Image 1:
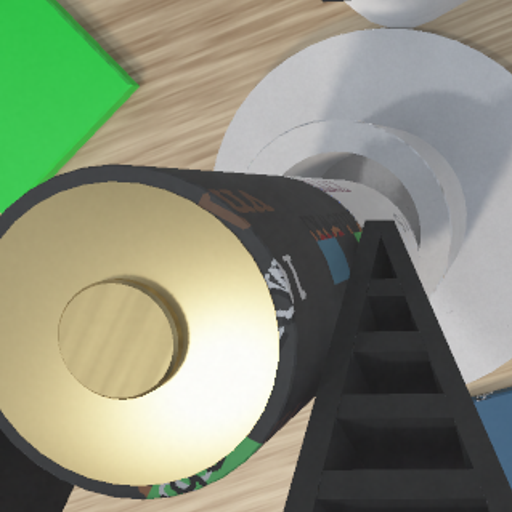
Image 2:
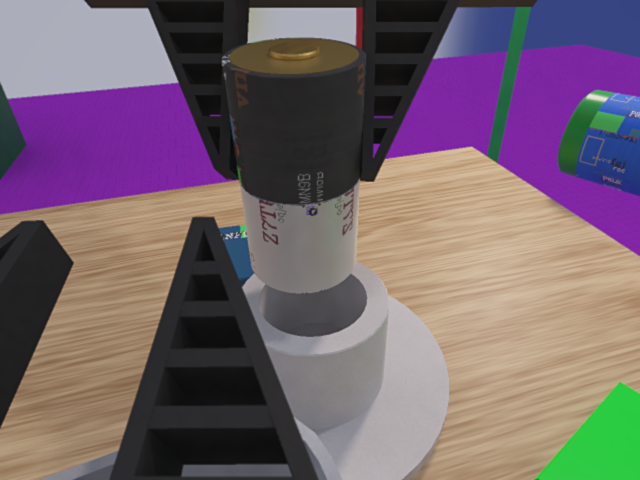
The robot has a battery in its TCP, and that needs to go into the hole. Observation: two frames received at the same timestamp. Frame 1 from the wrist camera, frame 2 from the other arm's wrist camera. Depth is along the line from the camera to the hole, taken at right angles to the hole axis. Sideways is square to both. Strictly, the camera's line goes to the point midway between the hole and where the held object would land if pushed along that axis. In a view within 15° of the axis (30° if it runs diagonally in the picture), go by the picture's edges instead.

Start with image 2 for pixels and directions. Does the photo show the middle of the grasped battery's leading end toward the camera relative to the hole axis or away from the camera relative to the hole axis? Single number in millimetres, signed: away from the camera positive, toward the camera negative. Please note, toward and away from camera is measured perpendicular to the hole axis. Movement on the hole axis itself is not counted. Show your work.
Image 2: tip at [303, 257], hole at [312, 296]
Image 1: tip at [338, 262], hole at [341, 231]
Let g be the gap along the axis, d the offset away from image 2's camera, and s the offset to the right in image 2
s ≈ -2.3 mm
In image 2 it looks 12.4 mm out along the axis: 0.75 g + 0.66 d + 0.01 s = 12.4
In image 1 it looks 5.3 mm across the axis (down is positive): 0.96 d - 0.27 s = 5.3
Solving: g = 12.3 mm, d = 4.9 mm
Answer: 4.9
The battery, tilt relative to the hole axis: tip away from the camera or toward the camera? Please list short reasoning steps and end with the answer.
If it were straight, the battery would be seen about 54° from end-on
It's seen about 50° from end-on
Its tail end leans 54 - 50 = 4° toward the camera, so its tip points away from the camera
Answer: away
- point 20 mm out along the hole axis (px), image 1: [308, 246]
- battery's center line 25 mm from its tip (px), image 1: [285, 281]
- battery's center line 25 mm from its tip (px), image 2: [300, 188]
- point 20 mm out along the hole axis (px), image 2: [310, 245]
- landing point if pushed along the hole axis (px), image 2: [305, 287]
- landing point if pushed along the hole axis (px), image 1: [355, 252]
